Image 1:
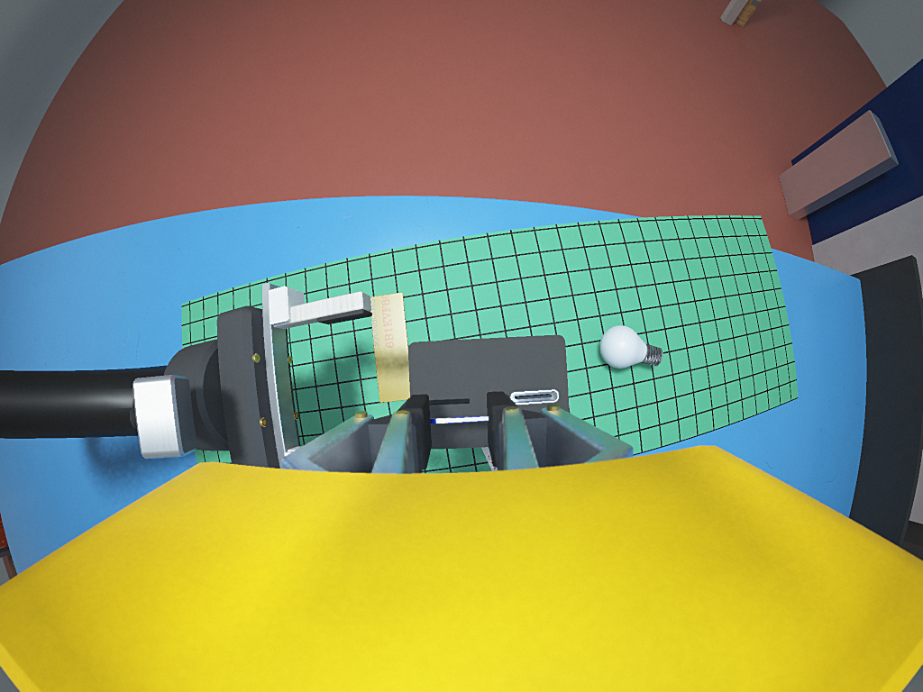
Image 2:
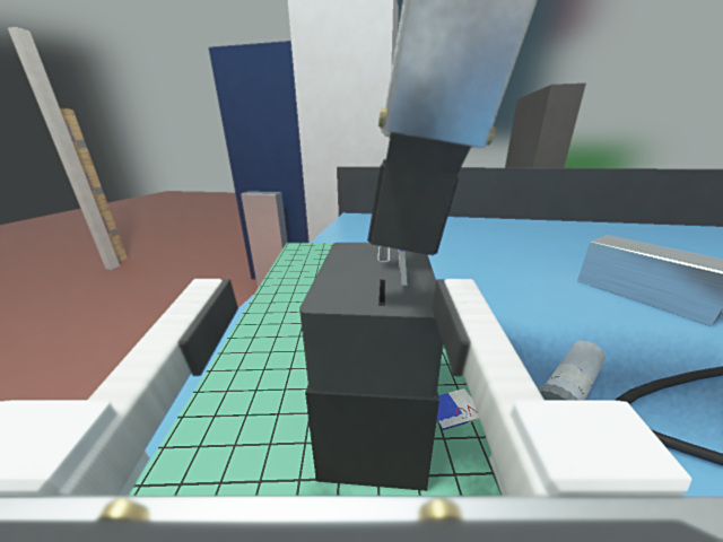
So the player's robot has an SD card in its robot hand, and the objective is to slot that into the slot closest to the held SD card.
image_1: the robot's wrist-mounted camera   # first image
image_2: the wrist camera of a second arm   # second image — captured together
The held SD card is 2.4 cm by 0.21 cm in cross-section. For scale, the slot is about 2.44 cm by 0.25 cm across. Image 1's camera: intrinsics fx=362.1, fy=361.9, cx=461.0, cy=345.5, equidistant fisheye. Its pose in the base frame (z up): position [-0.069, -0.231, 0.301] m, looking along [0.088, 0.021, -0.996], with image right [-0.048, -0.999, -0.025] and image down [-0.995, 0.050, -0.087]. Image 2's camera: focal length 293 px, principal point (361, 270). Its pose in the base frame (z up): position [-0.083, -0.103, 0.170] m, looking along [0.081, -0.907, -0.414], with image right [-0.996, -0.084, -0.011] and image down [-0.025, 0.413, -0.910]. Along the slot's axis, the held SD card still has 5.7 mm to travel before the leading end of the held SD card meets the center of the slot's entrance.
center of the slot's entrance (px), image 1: (446, 402)
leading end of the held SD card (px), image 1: (446, 419)
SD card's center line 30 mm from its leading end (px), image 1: (461, 419)
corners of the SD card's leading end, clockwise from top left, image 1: (423, 418), (468, 416), (469, 420), (423, 423)
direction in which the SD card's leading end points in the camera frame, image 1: [-0.26, 0.20, 0.95]
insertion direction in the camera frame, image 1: [0.03, 0.09, 1.00]
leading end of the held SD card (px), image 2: (403, 280)
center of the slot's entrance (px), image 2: (382, 291)
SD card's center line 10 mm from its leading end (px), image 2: (401, 257)
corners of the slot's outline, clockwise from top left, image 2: (380, 279), (385, 279), (384, 305), (378, 305)
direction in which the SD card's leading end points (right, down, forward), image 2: [0.09, 0.99, 0.13]
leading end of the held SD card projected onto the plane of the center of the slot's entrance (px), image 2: (402, 292)
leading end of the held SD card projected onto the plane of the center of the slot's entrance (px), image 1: (447, 418)
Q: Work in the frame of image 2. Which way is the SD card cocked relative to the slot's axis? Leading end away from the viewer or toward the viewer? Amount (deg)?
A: toward, 17°
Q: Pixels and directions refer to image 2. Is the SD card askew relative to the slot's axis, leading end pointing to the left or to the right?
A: right
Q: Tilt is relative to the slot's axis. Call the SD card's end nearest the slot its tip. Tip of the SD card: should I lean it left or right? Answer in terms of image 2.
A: Left.
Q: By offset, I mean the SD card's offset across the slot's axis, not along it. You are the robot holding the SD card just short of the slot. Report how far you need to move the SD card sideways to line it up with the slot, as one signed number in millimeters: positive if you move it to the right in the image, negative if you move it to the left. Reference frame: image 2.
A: -9 mm
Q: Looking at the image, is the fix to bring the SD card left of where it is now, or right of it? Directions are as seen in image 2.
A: The fix is to bring it left.
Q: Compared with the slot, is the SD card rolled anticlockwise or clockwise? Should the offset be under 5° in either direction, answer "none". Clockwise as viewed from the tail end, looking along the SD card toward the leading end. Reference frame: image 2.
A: none
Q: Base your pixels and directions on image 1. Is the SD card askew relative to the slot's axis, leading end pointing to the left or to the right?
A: left
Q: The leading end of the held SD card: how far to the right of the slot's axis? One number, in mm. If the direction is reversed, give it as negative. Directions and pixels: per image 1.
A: 0
